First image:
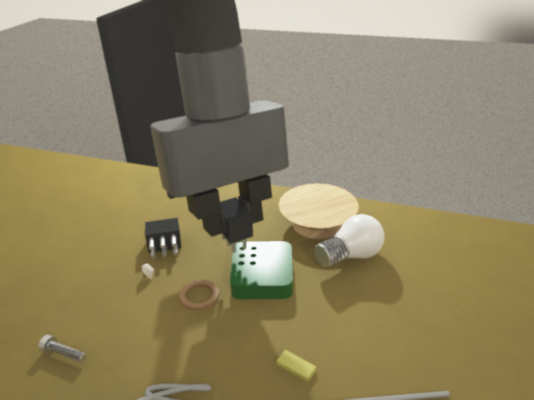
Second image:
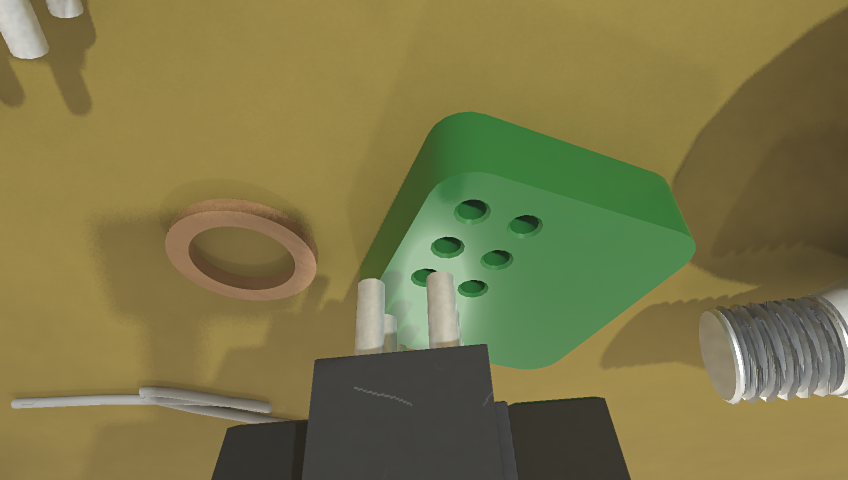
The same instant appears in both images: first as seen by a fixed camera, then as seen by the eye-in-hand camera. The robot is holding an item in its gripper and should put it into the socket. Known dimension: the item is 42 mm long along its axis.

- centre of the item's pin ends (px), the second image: (415, 317)
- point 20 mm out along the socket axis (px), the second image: (479, 334)
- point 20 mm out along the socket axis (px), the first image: (246, 240)
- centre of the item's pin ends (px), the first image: (234, 242)
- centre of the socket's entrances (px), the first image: (247, 255)
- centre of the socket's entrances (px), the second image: (472, 254)

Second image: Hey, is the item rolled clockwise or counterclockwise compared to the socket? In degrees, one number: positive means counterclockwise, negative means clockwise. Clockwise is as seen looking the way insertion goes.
+30
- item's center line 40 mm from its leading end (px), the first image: (232, 211)

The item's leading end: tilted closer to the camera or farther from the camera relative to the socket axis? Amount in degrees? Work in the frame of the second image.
closer, 1 deg

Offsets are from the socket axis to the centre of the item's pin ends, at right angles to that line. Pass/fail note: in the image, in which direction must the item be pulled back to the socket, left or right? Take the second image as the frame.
Right

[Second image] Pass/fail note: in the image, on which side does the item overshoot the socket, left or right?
Left
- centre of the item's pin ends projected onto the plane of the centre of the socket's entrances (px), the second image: (416, 244)

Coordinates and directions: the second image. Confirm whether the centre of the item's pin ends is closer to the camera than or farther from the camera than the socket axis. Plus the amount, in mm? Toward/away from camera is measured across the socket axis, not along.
closer, 4.2 mm

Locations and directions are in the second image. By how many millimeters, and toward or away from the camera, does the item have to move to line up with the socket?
4.2 mm away from the camera.

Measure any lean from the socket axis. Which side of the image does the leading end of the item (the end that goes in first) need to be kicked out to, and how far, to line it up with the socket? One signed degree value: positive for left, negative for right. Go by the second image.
-2°

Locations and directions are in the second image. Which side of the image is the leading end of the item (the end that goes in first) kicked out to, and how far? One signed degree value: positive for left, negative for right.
2°
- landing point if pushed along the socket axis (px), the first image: (235, 256)
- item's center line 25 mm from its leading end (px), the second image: (419, 453)
